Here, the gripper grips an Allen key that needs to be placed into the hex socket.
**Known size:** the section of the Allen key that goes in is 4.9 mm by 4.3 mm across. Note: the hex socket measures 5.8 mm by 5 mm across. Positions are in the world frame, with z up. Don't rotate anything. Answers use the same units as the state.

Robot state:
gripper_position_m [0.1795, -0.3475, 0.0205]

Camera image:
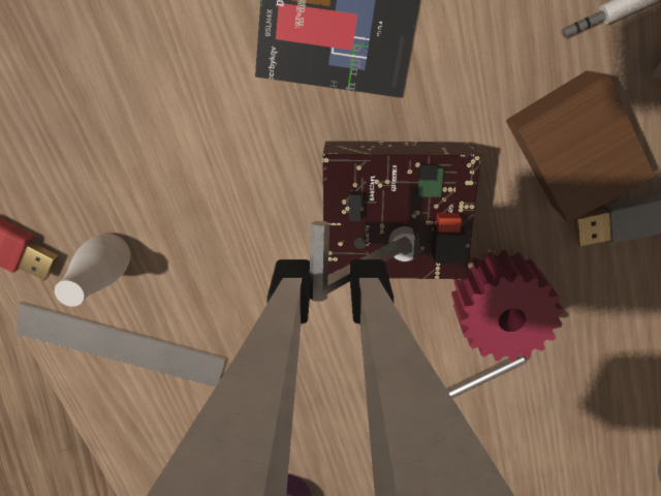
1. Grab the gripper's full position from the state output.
[0.1795, -0.3475, 0.0205]
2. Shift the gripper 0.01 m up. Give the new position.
[0.1795, -0.3475, 0.0305]
